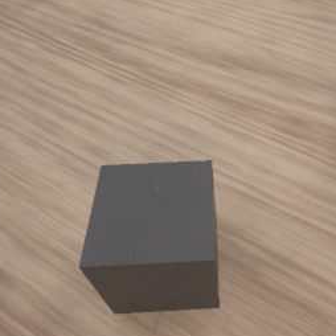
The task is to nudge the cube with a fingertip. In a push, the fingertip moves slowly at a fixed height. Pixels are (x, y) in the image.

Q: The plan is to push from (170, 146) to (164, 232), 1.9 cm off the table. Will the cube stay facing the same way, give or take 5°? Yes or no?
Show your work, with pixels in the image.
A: In the image, it goes mostly down.
The center of mass is at (162, 238). Projected to the push's height, it's at (163, 244).
The push's line passes through the center of mass.
Pushing down, through the center of mass, slides it with almost no turn.
Answer: Yes
